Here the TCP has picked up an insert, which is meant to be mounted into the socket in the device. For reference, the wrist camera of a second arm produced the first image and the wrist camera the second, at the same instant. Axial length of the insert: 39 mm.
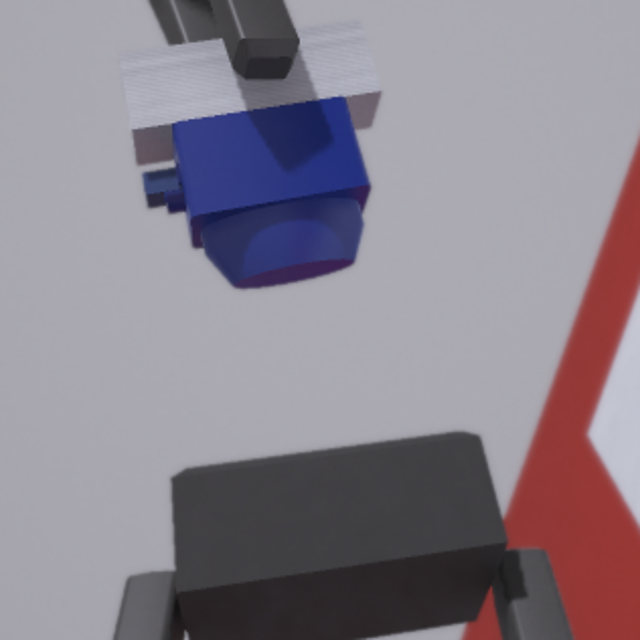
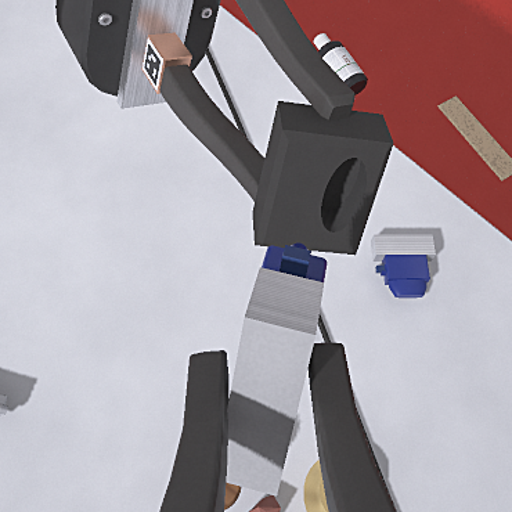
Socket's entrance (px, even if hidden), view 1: (307, 508)
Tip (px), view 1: (294, 274)
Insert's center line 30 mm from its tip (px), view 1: (252, 103)
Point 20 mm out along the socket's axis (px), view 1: (290, 385)
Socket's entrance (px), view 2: (343, 196)
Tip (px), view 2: (292, 276)
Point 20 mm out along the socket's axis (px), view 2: (356, 248)
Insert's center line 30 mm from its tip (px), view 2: (270, 373)
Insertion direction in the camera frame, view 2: [-0.07, -0.51, 0.86]
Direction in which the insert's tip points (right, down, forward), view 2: [0.17, -0.37, 0.92]
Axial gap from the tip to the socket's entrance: 29 mm
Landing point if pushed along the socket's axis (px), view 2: (282, 195)
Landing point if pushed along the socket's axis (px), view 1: (322, 455)
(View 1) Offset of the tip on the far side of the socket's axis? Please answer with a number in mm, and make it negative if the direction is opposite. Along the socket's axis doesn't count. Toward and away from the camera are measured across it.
-16
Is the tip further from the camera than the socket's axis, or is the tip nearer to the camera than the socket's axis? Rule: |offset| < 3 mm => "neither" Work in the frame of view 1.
Nearer
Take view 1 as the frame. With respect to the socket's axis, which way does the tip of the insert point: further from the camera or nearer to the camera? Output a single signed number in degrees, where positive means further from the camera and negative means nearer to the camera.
16
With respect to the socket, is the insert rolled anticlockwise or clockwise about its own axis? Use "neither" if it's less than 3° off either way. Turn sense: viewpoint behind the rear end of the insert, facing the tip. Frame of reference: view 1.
neither
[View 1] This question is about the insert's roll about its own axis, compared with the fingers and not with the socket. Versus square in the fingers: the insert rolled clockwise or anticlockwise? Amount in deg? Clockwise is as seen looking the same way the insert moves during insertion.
Clockwise, 13°
